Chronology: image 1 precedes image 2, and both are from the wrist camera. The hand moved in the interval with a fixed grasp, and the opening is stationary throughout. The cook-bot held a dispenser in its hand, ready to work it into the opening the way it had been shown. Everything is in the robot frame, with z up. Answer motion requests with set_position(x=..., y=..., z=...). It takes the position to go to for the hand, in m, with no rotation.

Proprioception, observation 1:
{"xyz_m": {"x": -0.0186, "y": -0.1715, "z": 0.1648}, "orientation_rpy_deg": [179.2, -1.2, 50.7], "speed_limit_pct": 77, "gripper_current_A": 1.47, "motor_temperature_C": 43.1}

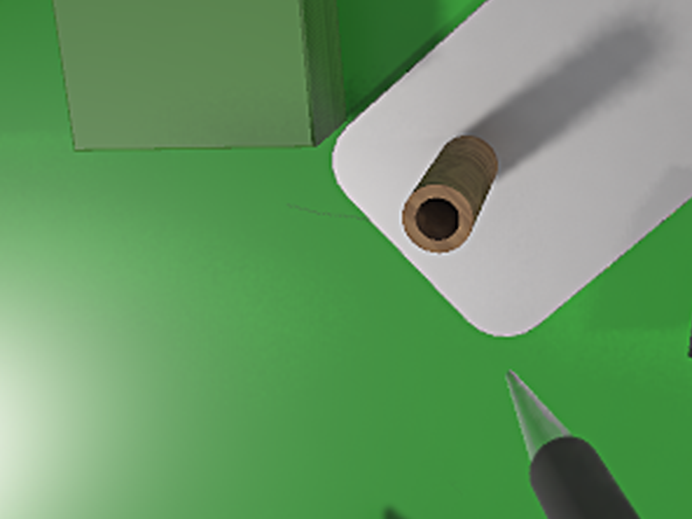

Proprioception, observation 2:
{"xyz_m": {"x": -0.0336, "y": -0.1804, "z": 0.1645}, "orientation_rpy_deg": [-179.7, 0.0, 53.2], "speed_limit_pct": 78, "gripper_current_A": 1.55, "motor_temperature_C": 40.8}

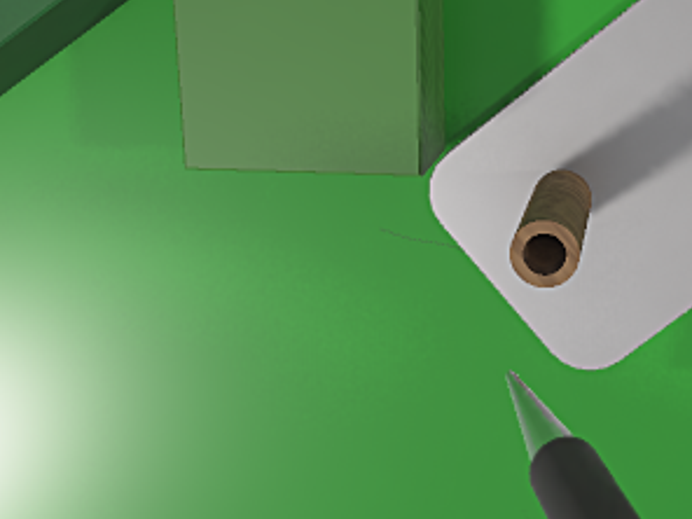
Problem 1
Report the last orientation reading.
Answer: [-179.7, 0.0, 53.2]
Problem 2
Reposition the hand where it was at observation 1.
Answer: set_position(x=-0.0186, y=-0.1715, z=0.1648)
